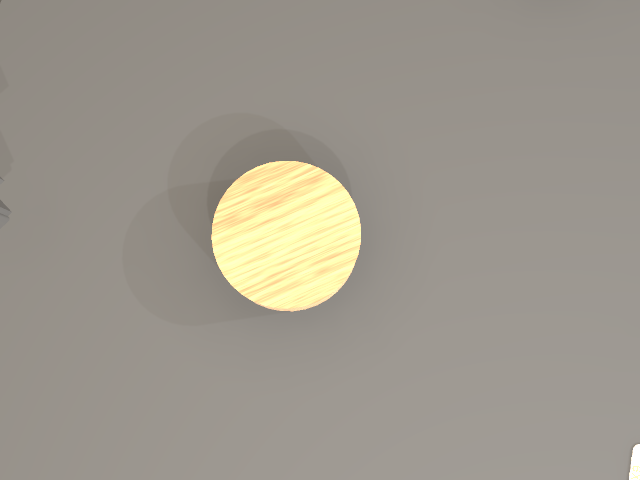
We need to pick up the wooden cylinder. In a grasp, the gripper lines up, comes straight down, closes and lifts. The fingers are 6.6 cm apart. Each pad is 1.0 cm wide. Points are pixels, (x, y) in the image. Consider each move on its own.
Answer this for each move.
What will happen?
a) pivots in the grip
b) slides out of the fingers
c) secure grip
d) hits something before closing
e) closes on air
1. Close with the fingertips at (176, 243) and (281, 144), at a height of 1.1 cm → b
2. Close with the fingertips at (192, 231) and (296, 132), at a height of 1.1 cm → b
